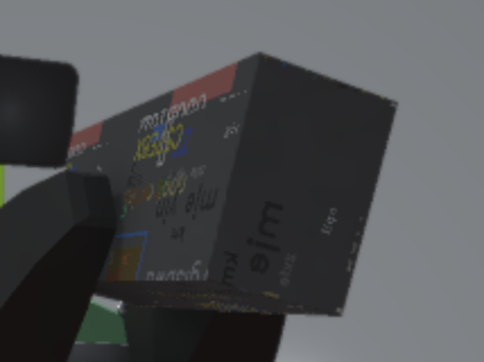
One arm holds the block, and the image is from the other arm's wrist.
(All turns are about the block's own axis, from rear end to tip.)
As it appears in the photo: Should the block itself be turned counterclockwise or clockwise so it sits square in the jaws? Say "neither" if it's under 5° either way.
counterclockwise
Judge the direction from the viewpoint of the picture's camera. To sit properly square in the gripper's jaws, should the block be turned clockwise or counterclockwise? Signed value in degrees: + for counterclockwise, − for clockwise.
10
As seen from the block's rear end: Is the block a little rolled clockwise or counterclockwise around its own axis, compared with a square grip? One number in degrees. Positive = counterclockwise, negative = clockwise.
10
